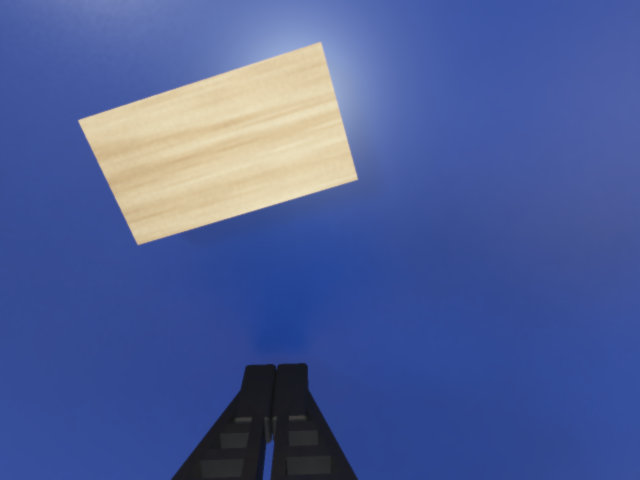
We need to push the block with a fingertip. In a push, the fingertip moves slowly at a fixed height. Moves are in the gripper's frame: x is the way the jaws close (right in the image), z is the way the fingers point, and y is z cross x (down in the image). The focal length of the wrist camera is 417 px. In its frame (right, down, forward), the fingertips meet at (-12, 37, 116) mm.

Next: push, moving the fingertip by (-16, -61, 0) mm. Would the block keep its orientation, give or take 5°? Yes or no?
No

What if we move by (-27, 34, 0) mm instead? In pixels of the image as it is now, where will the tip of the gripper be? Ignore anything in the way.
(193, 470)

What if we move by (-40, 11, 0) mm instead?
(140, 412)

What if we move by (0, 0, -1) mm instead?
(276, 377)
